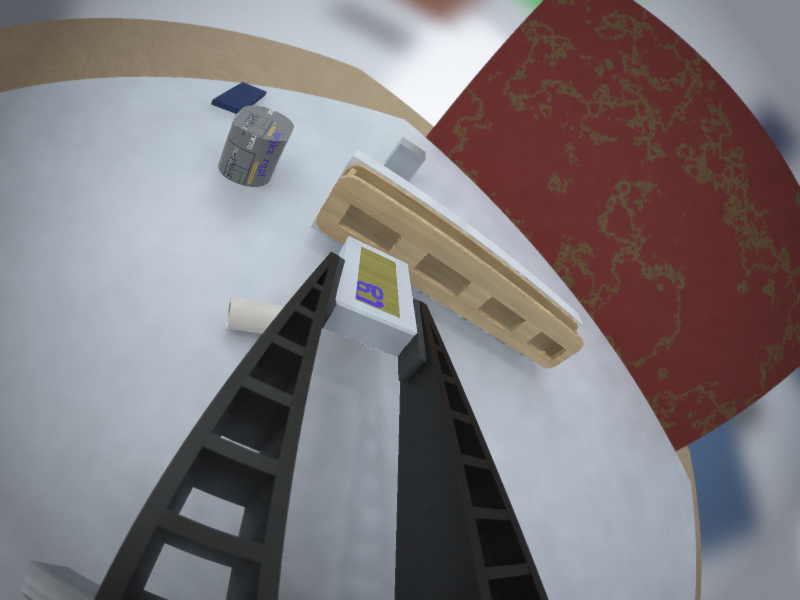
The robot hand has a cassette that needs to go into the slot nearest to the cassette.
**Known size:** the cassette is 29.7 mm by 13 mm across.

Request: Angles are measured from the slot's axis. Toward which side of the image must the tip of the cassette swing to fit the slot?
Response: Right
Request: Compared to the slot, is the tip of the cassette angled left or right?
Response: Left.
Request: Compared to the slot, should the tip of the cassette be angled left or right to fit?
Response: Right.
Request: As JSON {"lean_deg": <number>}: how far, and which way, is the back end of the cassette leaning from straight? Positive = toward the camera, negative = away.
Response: {"lean_deg": 8}
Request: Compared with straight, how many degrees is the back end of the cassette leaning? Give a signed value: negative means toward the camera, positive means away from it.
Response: -8°
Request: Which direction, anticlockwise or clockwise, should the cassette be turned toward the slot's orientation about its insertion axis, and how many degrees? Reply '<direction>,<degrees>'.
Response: clockwise,4
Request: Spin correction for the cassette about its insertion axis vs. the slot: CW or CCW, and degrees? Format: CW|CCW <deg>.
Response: CW 4
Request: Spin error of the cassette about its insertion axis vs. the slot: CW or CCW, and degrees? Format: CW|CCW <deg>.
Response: CCW 4
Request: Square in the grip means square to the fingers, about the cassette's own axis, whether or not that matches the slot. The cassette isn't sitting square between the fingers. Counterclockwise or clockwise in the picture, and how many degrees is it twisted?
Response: Counterclockwise, 4°
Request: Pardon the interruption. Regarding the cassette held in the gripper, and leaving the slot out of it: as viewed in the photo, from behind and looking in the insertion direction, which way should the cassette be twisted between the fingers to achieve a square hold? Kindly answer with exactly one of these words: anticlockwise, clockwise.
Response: clockwise
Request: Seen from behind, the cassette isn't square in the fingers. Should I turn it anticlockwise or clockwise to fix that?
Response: clockwise
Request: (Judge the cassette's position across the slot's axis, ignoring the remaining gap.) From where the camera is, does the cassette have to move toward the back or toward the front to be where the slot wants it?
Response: front
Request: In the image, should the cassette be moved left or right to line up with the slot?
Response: Left
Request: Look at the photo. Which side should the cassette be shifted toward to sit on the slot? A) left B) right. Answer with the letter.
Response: A
